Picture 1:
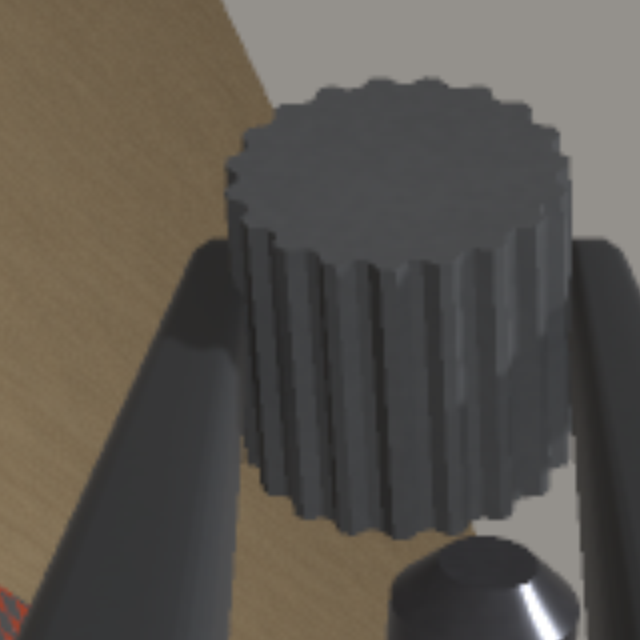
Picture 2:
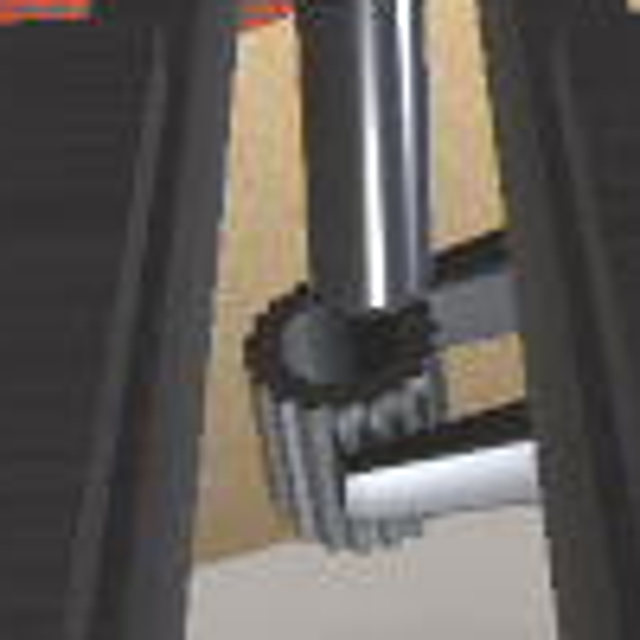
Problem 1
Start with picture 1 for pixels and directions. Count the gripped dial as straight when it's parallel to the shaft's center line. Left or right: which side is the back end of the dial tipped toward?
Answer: Left
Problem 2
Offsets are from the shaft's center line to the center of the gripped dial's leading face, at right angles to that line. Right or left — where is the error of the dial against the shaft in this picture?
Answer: Left
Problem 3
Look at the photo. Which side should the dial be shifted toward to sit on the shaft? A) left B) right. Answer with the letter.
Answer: B
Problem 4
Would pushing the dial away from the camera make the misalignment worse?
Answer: Yes
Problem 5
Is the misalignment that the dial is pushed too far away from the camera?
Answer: Yes
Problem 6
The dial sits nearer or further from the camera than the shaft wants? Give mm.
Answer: Further, 1 mm.
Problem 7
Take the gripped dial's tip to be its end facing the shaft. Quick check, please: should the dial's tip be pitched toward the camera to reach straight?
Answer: Yes
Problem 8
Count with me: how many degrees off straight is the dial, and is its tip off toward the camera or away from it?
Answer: 8 degrees, away from the camera.
